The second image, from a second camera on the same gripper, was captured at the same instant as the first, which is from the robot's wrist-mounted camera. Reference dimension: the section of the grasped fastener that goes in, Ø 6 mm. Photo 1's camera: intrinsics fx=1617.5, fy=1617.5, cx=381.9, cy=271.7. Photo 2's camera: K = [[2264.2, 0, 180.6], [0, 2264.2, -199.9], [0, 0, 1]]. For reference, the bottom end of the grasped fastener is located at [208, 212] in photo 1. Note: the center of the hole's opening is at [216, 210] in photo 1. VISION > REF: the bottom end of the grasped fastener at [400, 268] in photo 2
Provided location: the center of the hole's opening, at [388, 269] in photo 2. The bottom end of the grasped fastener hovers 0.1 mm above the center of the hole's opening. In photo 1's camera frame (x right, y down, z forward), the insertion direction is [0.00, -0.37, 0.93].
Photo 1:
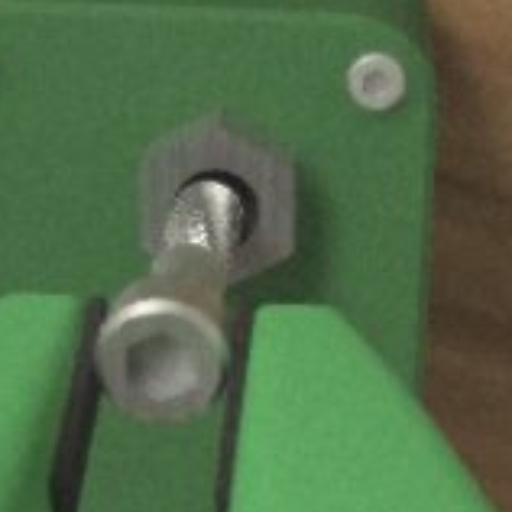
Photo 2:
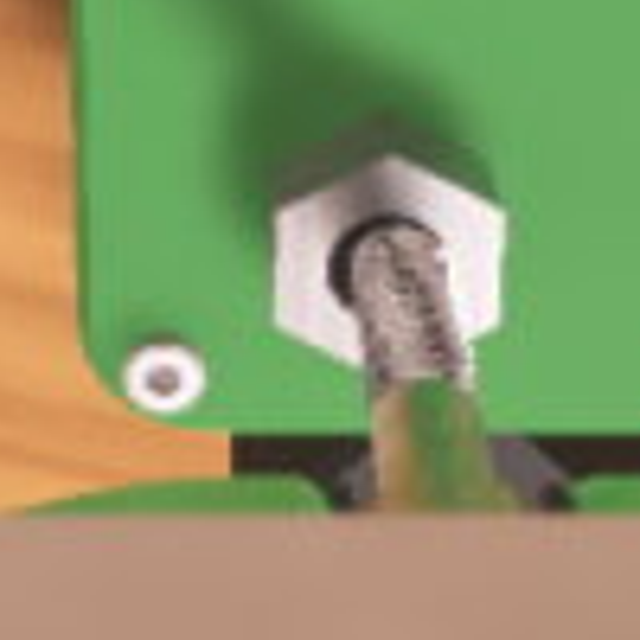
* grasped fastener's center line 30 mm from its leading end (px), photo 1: [162, 360]
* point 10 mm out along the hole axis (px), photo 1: [204, 252]
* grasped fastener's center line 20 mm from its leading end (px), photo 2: [436, 481]
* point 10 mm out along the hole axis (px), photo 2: [404, 367]
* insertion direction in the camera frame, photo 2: [0.00, -0.34, 0.94]
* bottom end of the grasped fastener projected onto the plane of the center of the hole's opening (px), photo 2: [400, 267]
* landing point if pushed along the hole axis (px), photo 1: [208, 211]
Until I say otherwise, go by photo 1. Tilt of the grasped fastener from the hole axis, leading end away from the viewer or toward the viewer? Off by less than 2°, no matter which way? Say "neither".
neither
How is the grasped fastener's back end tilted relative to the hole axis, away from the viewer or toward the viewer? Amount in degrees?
0°
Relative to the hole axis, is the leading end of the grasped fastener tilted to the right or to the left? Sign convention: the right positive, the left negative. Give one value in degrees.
0
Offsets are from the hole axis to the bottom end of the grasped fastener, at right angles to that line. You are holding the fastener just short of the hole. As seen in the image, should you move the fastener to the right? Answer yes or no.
Yes
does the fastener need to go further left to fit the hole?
no
